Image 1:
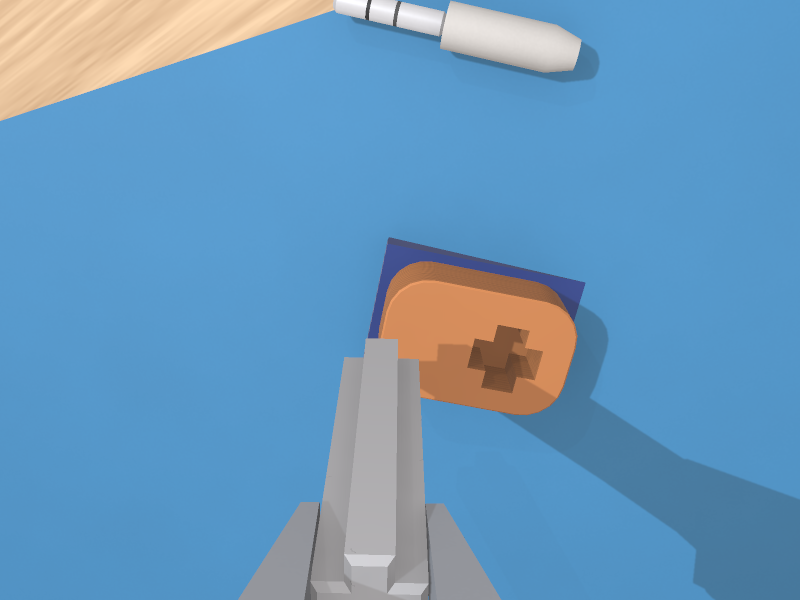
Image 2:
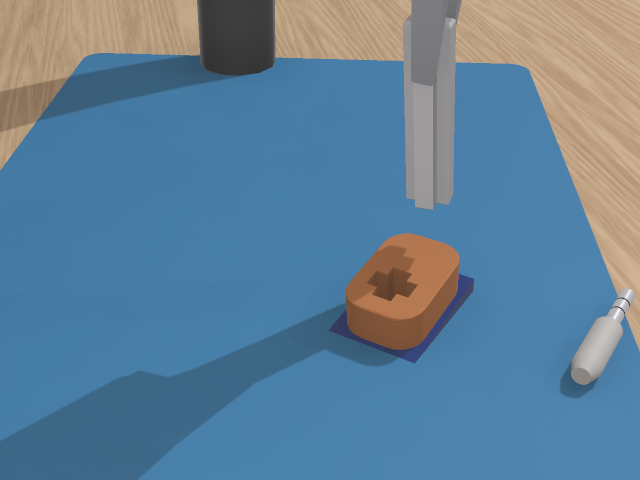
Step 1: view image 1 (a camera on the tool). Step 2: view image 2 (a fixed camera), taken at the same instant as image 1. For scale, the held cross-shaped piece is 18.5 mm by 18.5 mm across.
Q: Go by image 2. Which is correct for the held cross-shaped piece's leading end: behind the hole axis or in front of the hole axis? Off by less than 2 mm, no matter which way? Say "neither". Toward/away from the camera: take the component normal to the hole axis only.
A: Behind
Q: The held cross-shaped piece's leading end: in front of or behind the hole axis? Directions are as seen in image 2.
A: Behind
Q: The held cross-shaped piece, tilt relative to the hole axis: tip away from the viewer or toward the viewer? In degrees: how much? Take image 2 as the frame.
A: Toward, 1°
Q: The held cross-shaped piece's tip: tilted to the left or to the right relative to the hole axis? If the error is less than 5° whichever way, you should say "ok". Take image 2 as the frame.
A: ok
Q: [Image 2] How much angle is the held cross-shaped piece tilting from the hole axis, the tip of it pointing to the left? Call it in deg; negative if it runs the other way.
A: -1
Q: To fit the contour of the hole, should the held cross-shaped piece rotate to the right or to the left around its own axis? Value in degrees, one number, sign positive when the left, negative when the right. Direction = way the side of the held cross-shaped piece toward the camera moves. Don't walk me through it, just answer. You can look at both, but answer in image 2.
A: 10
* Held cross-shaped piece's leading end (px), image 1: (381, 370)
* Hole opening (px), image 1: (505, 359)
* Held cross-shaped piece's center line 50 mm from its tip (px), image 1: (375, 487)
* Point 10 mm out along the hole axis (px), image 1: (509, 375)
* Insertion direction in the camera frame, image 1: [-0.01, -0.35, 0.94]
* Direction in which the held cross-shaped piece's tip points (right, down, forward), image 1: [0.00, -0.37, 0.93]
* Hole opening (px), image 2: (392, 283)
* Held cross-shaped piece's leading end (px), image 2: (429, 198)
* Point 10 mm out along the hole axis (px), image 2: (391, 265)
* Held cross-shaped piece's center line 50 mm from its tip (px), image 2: (429, 94)
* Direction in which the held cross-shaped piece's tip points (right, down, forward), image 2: [0.08, 0.79, 0.60]
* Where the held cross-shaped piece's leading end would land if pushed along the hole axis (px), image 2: (428, 238)
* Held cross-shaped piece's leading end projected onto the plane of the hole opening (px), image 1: (382, 336)
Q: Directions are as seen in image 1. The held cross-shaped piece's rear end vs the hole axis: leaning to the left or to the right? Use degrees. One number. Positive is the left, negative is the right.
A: 1
